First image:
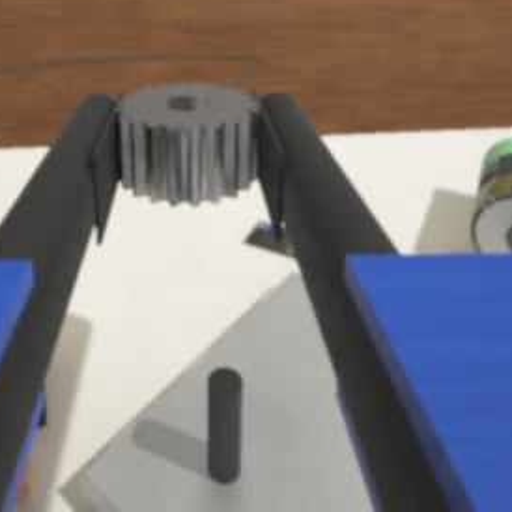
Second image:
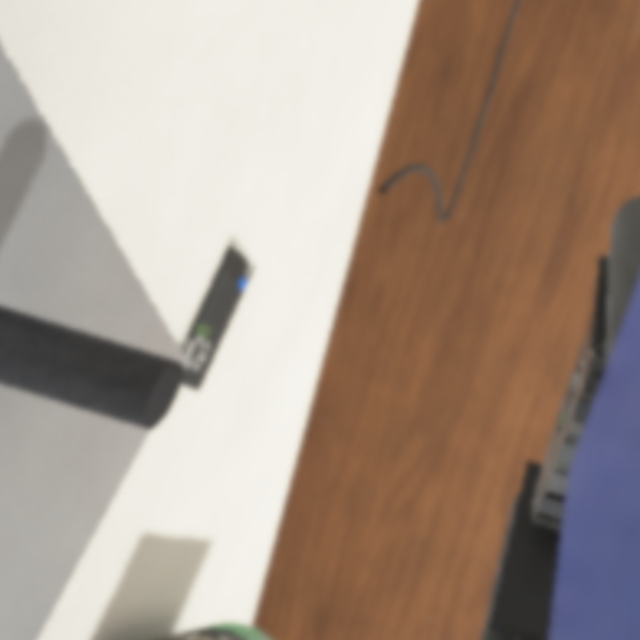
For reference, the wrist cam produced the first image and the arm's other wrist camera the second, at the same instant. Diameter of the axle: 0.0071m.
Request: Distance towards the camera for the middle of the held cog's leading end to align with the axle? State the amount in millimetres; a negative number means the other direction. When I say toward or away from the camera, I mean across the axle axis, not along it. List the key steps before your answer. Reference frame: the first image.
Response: The first image: leading end at [187, 171], axle at [225, 381]
The second image: leading end at [569, 398], axle at [164, 395]
Let g be the gap along the axis, d the offset away from the first image's camera, and s the offset to the right in the first image
s ≈ -7.6 mm
In the first image it looks 37.1 mm out along the axis: 0.69 g + 0.72 d + 0.03 s = 37.1
In the second image it looks 39.9 mm out along the axis: 0.95 g + 0.28 d + 0.14 s = 39.9
Solving: g = 38.8 mm, d = 14.7 mm
Answer: 14.7
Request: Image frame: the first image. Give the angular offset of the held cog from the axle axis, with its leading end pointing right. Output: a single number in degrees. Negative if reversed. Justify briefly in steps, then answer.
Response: Leading end at [187, 171]
10 mm back along its center line: [187, 126]
If it were straight, that would be at [187, 126]
The difference has a component of 0.1 px left
At about 4.87 px/mm, that's 0.1 / 4.87 = 0.0 mm
Its tail end leans asin(0.0 / 10) = 0° that way
Answer: 0
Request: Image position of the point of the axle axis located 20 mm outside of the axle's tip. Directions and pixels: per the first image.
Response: [225, 295]
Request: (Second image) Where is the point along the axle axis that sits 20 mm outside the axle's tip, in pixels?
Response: [361, 456]
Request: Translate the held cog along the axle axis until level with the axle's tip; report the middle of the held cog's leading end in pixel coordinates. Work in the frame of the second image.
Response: [242, 292]
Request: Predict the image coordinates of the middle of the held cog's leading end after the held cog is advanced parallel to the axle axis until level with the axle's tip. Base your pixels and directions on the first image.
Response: [189, 328]
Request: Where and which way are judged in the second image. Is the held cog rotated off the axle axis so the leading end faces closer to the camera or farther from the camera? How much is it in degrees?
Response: Farther, 1°
